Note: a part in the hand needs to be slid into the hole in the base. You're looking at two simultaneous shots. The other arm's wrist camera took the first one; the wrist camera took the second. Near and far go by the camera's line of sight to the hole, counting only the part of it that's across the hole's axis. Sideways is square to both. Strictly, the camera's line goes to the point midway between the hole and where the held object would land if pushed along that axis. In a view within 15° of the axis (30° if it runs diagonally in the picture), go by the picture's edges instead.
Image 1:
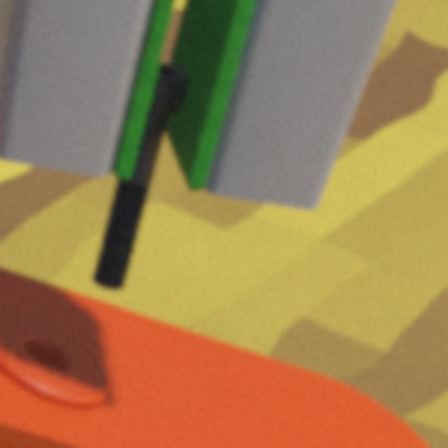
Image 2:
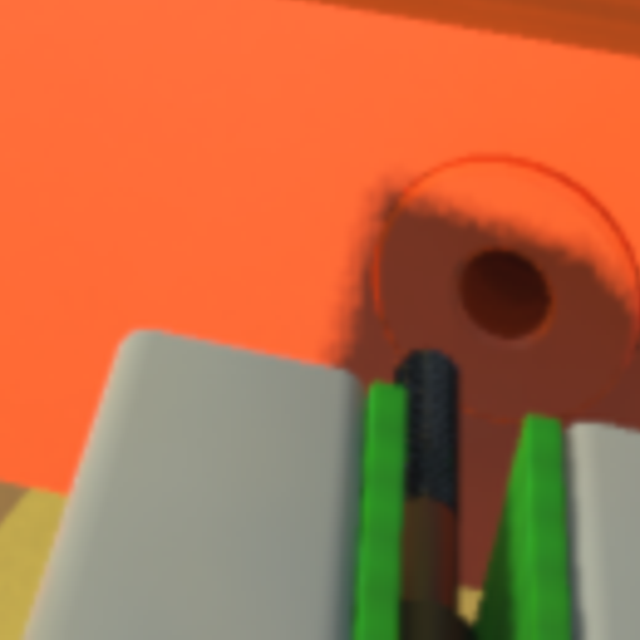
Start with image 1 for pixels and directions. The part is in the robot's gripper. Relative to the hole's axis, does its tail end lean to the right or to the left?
Left
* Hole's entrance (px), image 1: [47, 352]
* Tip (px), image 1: [107, 283]
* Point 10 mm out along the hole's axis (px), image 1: [103, 258]
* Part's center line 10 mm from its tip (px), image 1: [136, 172]
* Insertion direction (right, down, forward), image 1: [-0.44, 0.72, 0.53]
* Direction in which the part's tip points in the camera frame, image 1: [-0.19, 0.83, 0.53]
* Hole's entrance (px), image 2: [502, 298]
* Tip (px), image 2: [427, 375]
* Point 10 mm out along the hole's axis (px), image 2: [448, 410]
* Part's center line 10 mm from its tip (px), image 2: [423, 537]
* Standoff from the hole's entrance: 8.0 mm
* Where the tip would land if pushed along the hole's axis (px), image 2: [471, 288]
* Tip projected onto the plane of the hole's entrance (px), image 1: [62, 358]
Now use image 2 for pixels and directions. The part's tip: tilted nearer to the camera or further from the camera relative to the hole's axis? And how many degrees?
1° nearer
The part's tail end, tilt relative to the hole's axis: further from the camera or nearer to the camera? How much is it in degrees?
1° further
